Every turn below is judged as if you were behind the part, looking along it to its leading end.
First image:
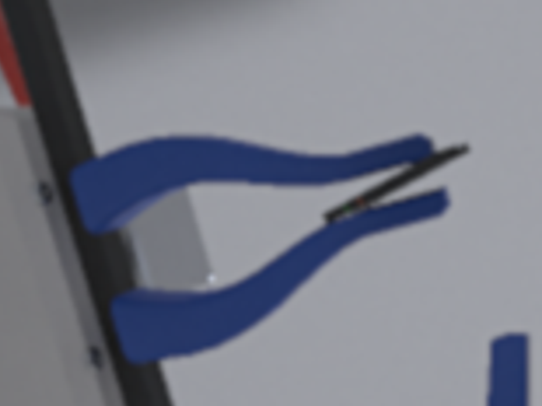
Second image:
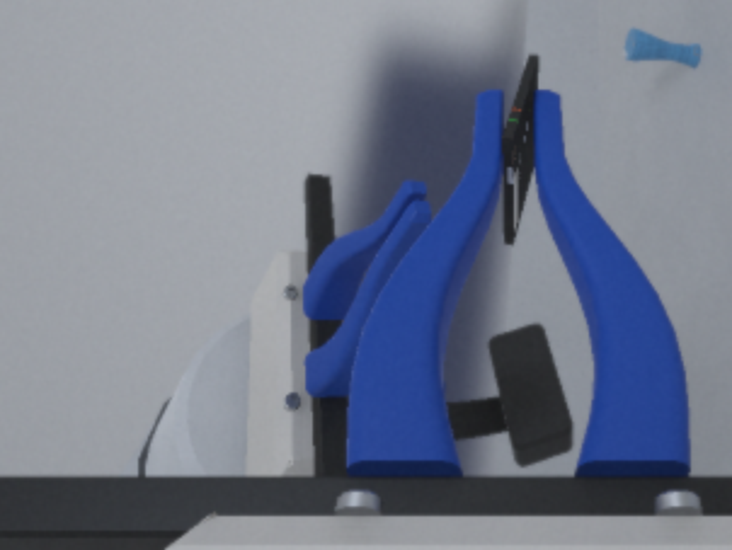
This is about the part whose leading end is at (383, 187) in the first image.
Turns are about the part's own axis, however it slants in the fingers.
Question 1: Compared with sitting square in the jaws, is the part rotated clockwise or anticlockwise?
clockwise
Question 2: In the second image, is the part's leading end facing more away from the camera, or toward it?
away
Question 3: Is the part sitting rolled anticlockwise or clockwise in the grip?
clockwise
